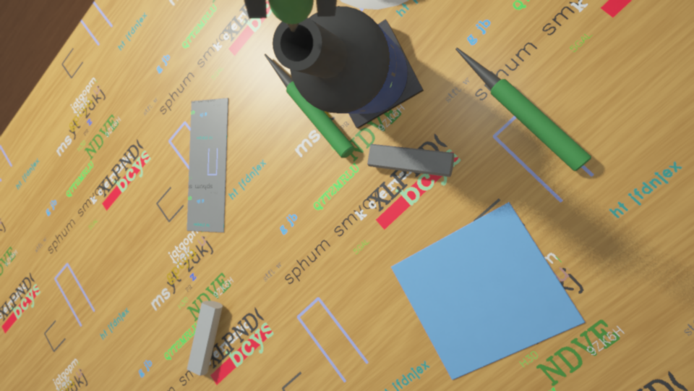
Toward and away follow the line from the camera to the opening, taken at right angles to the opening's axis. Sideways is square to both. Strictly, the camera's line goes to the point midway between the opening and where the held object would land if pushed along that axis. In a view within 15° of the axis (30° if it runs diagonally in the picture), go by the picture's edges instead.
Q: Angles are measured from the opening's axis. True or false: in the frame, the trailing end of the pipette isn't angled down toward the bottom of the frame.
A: True
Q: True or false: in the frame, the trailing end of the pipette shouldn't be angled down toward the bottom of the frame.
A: False
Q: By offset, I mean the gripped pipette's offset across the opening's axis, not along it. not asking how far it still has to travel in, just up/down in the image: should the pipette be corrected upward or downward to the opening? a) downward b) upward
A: a
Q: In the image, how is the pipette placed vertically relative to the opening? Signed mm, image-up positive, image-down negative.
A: +3.9 mm
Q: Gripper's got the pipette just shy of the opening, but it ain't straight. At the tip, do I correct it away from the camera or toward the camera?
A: Toward
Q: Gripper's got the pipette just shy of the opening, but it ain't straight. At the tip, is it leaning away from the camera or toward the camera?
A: Away
